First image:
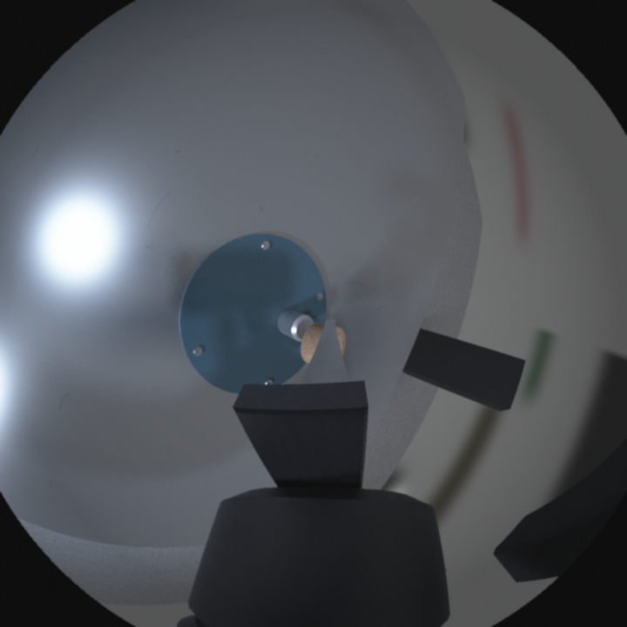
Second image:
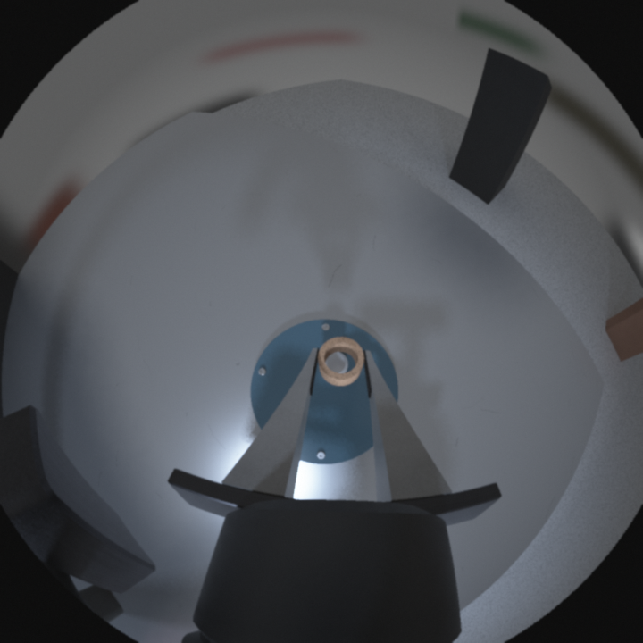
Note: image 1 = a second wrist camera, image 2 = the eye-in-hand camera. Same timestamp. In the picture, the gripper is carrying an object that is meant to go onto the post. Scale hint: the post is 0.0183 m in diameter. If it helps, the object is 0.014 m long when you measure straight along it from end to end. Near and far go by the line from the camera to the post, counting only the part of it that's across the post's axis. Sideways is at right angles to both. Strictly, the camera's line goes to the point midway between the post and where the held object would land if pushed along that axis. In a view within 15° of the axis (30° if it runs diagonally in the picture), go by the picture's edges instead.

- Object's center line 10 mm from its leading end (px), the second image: (340, 359)
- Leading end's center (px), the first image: (315, 343)
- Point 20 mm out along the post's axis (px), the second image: (335, 356)
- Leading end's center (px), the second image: (340, 365)
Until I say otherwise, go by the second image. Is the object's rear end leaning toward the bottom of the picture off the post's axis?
No
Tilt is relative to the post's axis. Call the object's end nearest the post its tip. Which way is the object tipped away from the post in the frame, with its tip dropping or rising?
dropping
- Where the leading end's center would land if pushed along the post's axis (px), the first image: (300, 336)
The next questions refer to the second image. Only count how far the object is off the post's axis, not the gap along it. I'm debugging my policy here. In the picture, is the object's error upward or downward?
Downward
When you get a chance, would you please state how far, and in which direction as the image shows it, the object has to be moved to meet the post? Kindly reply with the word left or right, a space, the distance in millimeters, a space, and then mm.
left 3.2 mm
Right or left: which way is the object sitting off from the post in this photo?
right
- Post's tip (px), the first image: (304, 329)
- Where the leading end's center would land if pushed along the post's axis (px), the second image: (339, 369)
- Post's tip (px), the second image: (334, 363)
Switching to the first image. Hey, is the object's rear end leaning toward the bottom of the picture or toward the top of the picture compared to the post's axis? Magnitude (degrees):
Up, 6°
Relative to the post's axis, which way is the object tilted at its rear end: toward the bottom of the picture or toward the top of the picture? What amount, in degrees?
Up, 6°
